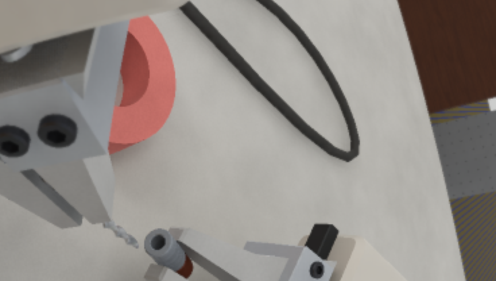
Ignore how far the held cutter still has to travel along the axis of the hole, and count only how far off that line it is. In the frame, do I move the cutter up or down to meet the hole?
up
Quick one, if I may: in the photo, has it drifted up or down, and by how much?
Down, 0.9 mm
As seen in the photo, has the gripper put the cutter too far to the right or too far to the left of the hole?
It has put it too far to the left.
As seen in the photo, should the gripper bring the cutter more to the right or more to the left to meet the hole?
It should bring it more to the right.
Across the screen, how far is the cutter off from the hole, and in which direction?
6.8 mm to the left
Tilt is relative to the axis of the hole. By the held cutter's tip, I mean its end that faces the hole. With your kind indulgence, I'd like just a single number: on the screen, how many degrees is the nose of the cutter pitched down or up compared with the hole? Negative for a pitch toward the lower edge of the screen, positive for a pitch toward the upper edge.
+6°
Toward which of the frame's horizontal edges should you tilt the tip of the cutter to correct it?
Toward the bottom edge
